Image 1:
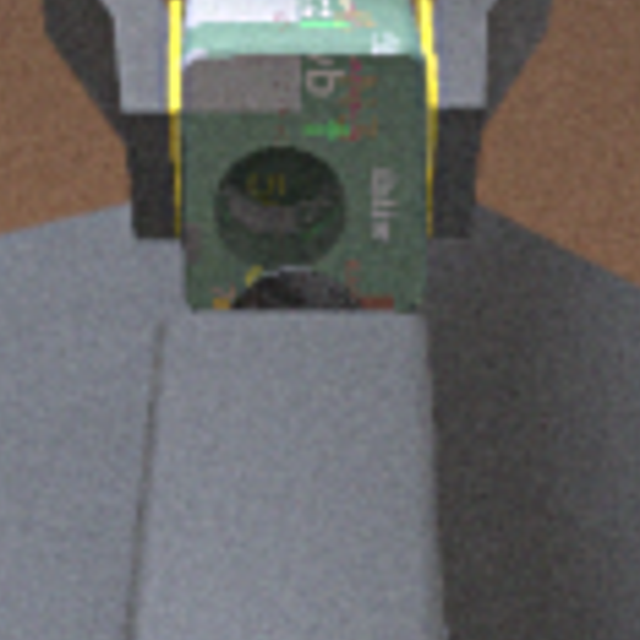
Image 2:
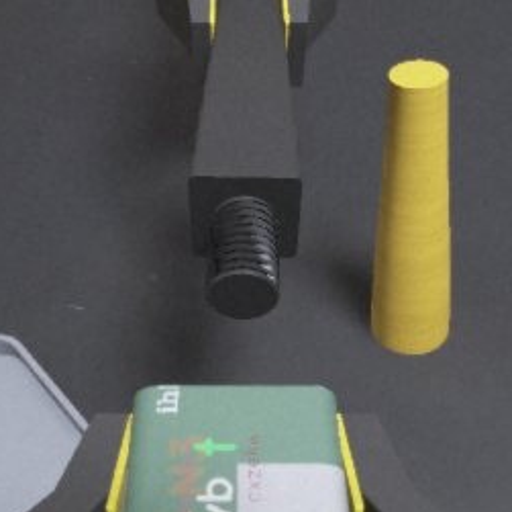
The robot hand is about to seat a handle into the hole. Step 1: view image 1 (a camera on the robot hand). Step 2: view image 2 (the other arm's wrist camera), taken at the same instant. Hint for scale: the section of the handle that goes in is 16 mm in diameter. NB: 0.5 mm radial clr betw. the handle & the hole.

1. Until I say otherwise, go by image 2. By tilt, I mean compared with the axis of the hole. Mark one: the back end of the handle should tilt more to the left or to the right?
left
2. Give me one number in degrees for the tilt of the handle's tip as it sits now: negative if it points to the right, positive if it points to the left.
+1.6°
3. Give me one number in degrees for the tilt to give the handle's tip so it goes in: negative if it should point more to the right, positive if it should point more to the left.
-1.6°
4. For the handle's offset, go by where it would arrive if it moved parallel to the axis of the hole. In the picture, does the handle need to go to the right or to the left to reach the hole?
It needs to go to the right.
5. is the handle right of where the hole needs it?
no
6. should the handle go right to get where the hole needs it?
yes
